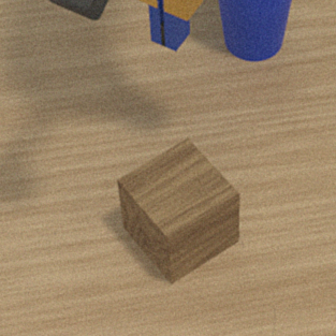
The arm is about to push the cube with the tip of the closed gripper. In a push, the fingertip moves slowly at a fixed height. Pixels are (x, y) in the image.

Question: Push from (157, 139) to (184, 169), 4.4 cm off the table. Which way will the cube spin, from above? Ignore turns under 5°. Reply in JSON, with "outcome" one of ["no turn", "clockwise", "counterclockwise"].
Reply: {"outcome": "clockwise"}
